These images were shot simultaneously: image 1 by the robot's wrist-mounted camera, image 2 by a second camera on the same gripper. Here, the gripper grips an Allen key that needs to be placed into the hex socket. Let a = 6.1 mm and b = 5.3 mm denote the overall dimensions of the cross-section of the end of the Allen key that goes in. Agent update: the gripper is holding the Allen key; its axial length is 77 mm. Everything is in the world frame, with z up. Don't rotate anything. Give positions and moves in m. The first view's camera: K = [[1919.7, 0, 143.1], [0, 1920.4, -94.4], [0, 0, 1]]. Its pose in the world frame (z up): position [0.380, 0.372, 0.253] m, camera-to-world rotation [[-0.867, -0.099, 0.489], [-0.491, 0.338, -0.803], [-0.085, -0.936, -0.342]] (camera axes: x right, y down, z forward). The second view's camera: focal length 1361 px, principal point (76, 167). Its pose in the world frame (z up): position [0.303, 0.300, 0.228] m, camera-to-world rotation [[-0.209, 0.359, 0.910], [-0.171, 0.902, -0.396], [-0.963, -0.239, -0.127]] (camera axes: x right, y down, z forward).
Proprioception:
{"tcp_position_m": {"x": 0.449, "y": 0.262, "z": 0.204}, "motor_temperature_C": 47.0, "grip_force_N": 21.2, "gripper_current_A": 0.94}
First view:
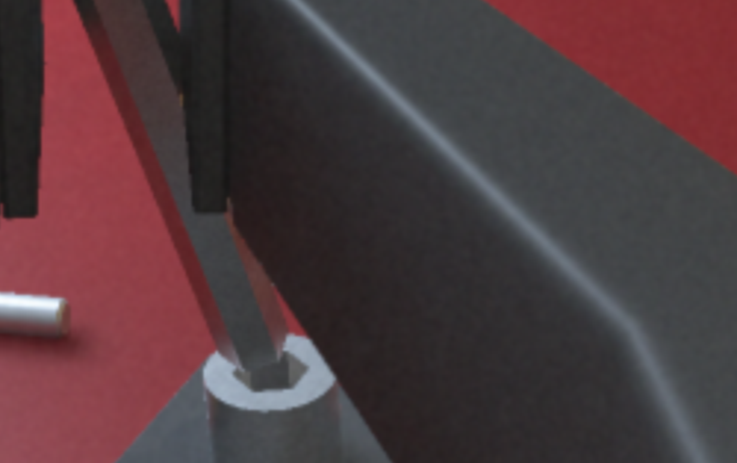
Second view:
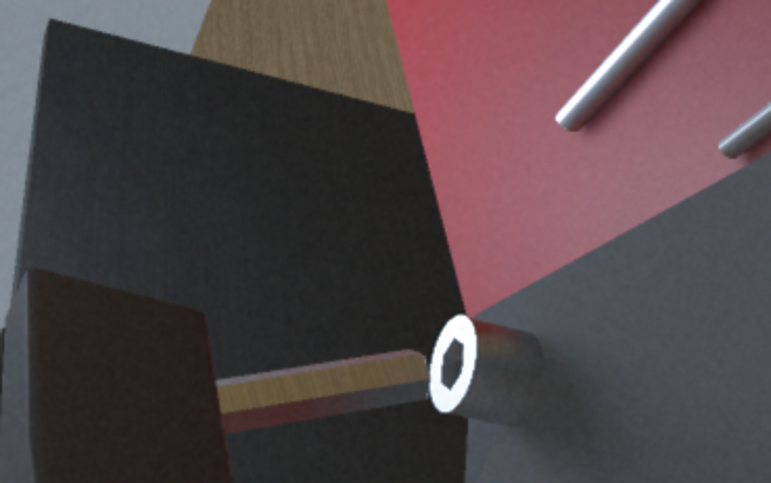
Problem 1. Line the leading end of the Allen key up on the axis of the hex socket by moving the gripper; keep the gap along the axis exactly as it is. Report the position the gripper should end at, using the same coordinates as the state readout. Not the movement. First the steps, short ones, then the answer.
Now at {"x": 0.449, "y": 0.262, "z": 0.204}
Move by {"x": 0.000, "y": -0.002, "z": 0.000}
x: 0.449 + 0.000 = 0.449
y: 0.262 - 0.002 = 0.260
z: 0.204 + 0.000 = 0.204
Final answer: {"x": 0.449, "y": 0.260, "z": 0.204}
